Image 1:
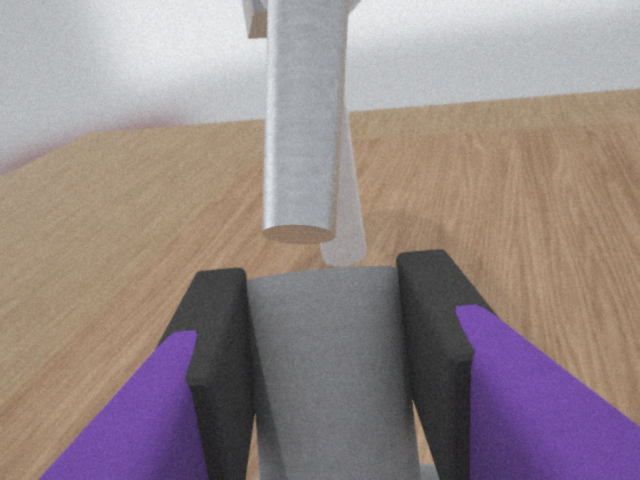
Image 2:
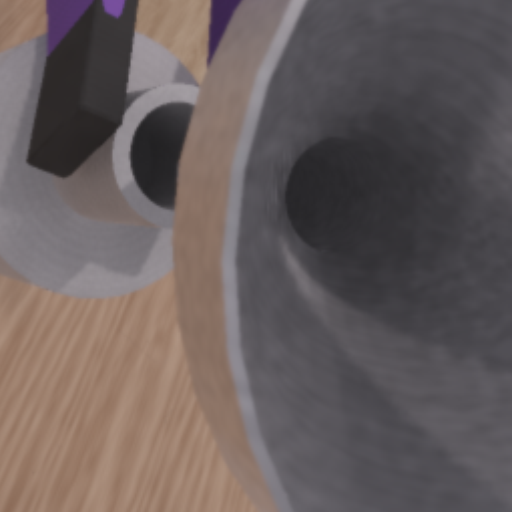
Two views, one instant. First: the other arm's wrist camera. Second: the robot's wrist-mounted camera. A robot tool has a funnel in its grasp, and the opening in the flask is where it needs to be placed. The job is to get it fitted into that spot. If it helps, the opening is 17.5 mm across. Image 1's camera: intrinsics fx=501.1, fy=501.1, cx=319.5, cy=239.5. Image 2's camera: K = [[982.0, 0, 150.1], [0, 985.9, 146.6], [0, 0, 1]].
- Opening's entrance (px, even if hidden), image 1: (321,275)
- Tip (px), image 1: (298,235)
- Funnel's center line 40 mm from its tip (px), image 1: (307,22)
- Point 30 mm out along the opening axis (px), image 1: (305,93)
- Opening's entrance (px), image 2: (180,156)
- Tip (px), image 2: (213,174)
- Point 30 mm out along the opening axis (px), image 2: (278,151)
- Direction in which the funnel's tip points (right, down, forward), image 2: [-0.27, -0.03, 0.96]
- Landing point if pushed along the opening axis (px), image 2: (192,174)
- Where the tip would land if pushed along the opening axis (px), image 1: (302,278)

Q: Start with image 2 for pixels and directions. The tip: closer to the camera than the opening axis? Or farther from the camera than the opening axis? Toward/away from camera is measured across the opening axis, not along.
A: Farther

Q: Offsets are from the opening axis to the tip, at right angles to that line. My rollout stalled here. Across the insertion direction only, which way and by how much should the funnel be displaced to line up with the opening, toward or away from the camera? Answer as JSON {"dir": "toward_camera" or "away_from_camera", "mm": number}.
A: {"dir": "toward_camera", "mm": 2}

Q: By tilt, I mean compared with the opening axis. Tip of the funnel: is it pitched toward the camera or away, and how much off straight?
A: Away, 8.7°

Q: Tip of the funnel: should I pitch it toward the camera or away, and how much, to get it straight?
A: Toward, 8.7°

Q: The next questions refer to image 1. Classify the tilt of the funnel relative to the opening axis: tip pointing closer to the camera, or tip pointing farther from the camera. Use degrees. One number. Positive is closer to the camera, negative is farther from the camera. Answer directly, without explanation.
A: 6.2
